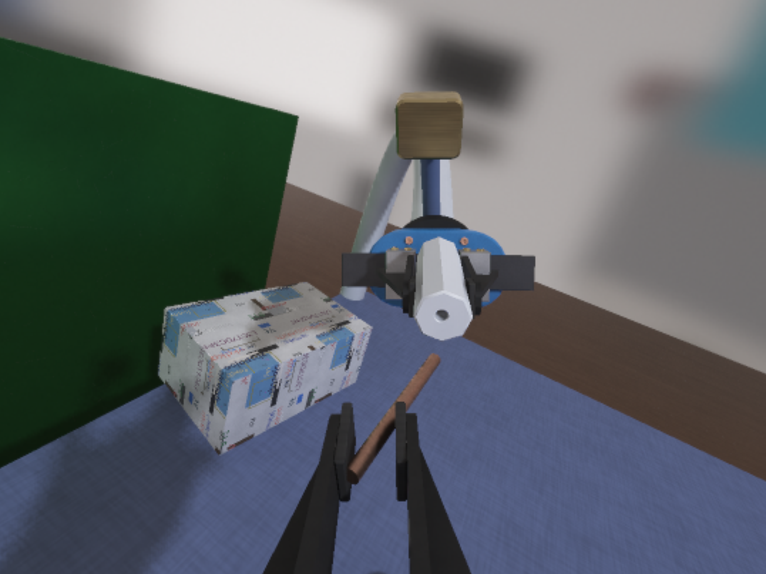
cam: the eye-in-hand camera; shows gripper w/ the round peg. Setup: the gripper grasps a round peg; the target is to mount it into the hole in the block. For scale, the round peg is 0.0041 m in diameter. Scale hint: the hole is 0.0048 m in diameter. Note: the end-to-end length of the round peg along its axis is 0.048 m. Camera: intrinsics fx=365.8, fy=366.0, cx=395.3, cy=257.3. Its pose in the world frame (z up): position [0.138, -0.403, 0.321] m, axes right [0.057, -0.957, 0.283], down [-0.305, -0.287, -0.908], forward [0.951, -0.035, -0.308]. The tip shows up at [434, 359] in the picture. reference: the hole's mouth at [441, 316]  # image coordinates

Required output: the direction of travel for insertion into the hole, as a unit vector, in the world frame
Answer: [1.00, 0.00, 0.08]

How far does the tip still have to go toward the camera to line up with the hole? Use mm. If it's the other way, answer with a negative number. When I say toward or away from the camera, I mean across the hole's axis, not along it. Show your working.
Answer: Tip at [434, 359], hole at [441, 316]
Gap along the axis ≈ 22.6 mm
Pushed straight in, it lands at [433, 321]
Its miss has a component of 5.2 px away from the camera
Scale that way ≈ 2.3 px/mm
Offset = 5.2 / 2.3 = 2.3 mm
Final answer: 2.3

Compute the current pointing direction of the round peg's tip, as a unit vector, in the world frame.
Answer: [0.91, -0.39, 0.14]

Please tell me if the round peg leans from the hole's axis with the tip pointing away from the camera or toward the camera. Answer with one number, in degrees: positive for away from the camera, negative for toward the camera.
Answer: 5

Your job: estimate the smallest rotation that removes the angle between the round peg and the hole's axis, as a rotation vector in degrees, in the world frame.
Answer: [-2, 4, 23]

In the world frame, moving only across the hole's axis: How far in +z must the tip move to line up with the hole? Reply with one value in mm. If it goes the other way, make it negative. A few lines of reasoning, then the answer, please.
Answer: Move right ≈ 3.0 mm, along [-0.03, -0.93, 0.36]
Move away from the camera ≈ -2.2 mm, along [0.07, -0.36, -0.93]
z: 3.0 × 0.36 + -2.2 × -0.93 = 3.1 mm
Final answer: 3.1

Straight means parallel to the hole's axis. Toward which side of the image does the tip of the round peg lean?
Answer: Right

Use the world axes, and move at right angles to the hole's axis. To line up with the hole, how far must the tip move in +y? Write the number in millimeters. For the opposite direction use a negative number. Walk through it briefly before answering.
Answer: Move right ≈ 3.0 mm, along [-0.03, -0.93, 0.36]
Move away from the camera ≈ -2.2 mm, along [0.07, -0.36, -0.93]
y: 3.0 × -0.93 + -2.2 × -0.36 = -2.0 mm
Final answer: -2.0

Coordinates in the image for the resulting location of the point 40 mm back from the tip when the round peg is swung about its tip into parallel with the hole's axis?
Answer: [438, 473]
